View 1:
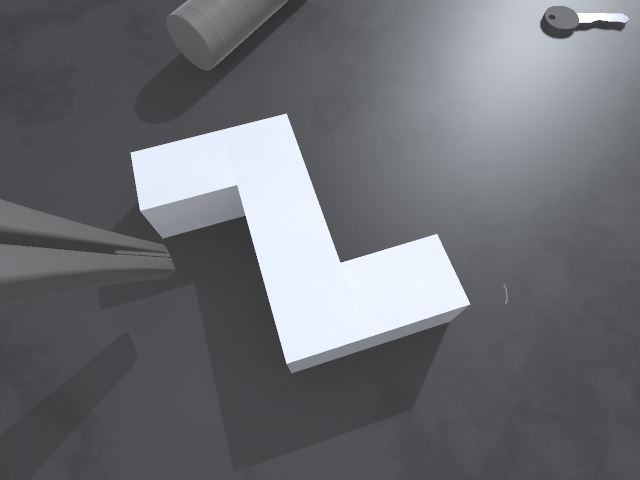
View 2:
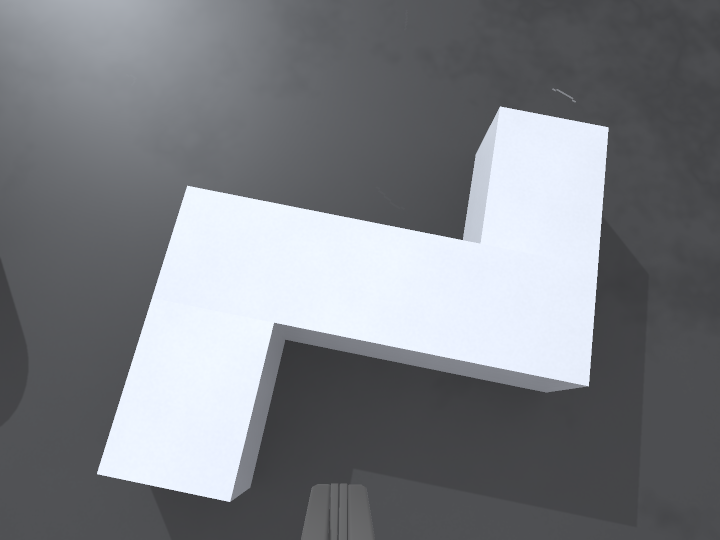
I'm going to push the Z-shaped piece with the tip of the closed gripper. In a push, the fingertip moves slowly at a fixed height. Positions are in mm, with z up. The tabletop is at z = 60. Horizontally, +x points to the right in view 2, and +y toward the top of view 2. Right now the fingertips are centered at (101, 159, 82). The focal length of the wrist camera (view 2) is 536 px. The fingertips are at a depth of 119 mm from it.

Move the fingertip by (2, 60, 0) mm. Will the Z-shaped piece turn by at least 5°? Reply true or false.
true

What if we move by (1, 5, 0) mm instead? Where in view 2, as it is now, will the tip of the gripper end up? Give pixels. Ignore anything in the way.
(345, 469)

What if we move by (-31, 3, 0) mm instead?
(200, 478)

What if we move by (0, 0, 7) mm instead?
(339, 496)

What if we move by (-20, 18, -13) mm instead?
(260, 408)
